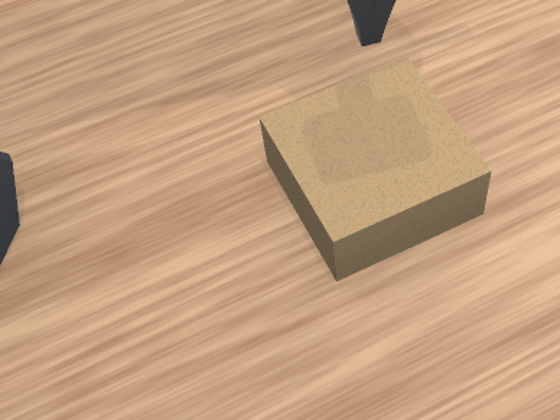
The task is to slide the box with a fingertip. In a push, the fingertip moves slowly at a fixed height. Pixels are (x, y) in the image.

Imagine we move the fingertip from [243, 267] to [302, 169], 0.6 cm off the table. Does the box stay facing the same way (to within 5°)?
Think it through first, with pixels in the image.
In the image, it goes mostly up.
The center of mass is at [372, 166]. Projected to the push's height, it's at [372, 179].
The push's line passes left of the center of mass.
Pushing up, left of the center of mass, turns it clockwise.
Answer: No
